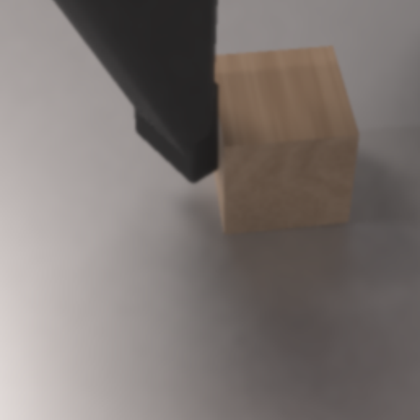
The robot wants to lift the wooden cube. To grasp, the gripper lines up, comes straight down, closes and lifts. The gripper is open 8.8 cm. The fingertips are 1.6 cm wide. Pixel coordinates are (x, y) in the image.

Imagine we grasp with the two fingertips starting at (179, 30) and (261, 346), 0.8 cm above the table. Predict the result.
It's held firmly, and lifts cleanly.
